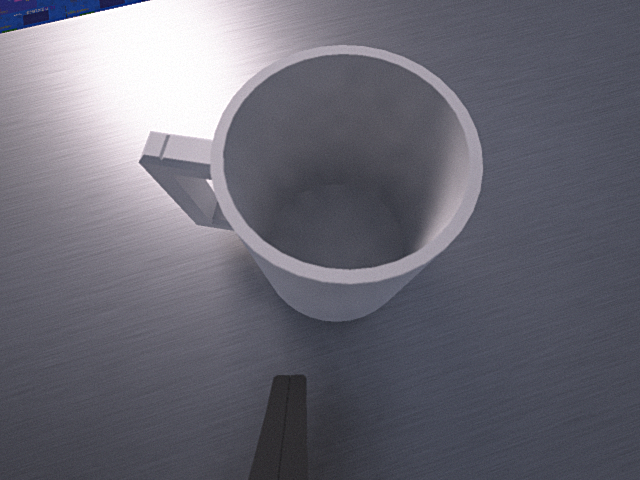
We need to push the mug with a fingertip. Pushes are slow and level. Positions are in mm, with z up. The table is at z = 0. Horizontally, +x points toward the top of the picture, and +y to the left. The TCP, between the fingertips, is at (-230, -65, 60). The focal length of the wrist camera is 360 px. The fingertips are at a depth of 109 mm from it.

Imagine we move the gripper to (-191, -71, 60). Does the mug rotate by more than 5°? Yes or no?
No
